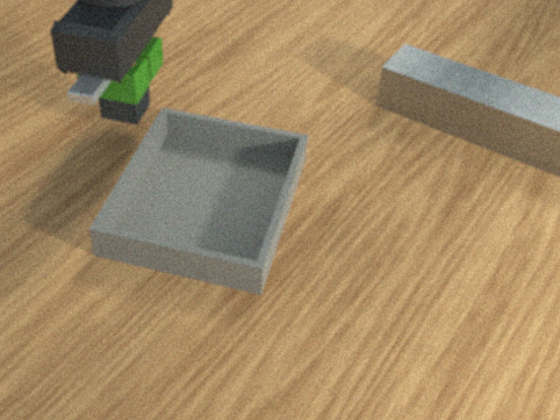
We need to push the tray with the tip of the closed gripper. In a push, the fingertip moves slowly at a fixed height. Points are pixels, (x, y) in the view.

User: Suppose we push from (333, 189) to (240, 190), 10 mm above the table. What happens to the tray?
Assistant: It slides along with almost no turn.
